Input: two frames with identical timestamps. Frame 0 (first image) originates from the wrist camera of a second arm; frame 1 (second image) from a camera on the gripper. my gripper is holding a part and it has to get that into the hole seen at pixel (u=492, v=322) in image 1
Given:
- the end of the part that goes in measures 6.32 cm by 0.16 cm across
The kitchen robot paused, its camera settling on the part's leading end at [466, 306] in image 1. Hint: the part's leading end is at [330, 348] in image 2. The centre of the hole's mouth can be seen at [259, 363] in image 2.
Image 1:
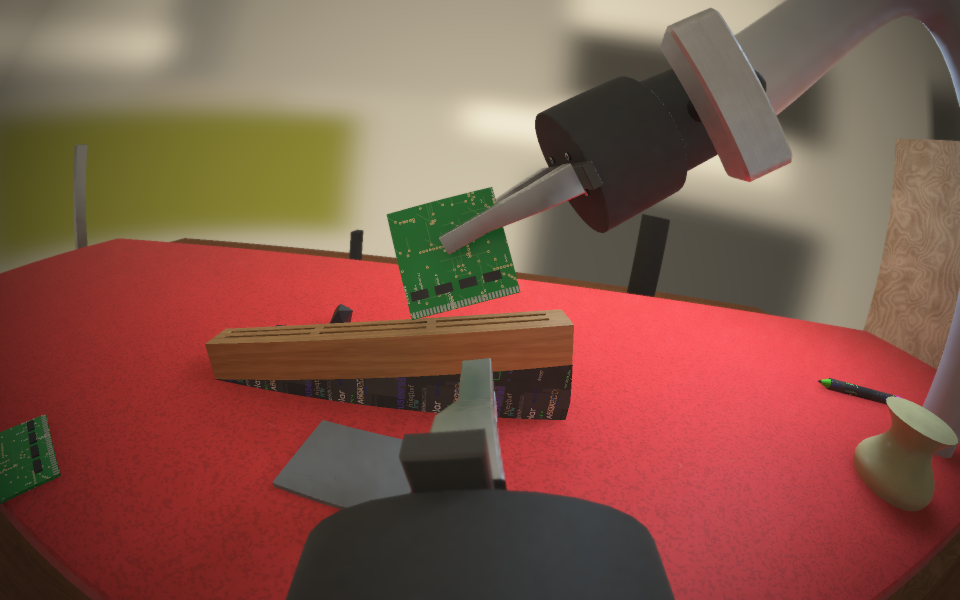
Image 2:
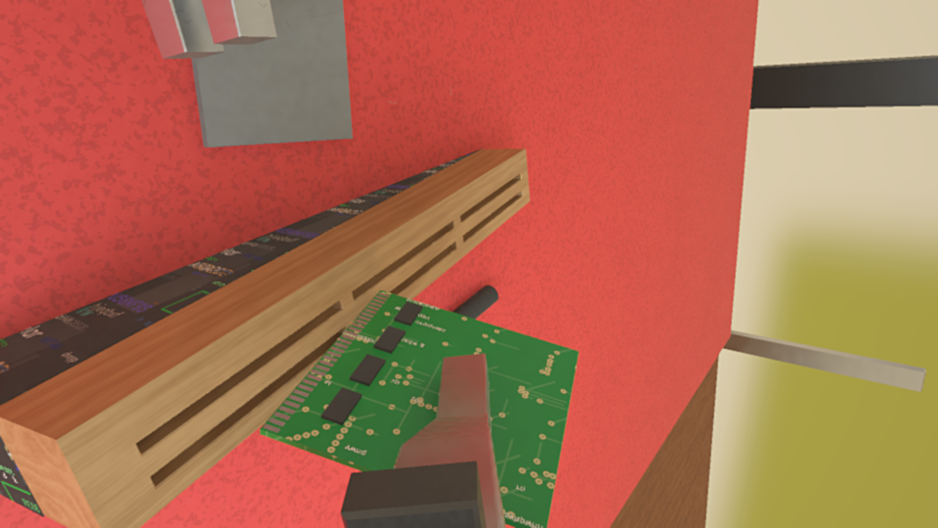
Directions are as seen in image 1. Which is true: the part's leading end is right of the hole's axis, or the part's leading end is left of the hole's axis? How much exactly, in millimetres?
left, 14.6 mm
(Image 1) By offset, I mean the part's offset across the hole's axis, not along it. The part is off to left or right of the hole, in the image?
Left
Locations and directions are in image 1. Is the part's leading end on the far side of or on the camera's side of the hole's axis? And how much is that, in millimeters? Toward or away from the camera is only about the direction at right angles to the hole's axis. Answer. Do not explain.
far side, 2.1 mm
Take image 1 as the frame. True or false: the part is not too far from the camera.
False
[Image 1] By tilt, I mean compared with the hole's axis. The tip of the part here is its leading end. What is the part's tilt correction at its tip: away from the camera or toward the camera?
The tip needs 18° away from the camera.
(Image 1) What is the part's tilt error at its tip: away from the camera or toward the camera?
The tip is off by 18° toward the camera.
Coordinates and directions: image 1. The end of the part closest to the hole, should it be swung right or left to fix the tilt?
It should be swung left.
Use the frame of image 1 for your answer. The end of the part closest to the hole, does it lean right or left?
It leans right.
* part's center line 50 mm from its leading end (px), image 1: [444, 221]
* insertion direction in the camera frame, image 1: [0.05, 0.95, 0.30]
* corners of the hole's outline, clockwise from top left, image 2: [137, 443], [340, 300], [342, 309], [142, 455]
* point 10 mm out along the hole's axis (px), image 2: [289, 370]
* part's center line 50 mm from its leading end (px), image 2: [513, 409]
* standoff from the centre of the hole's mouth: 9.9 mm
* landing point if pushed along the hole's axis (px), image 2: [302, 343]
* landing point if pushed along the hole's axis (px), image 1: [467, 322]
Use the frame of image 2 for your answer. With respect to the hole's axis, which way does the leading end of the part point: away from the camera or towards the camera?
towards
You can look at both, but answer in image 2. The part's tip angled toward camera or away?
toward
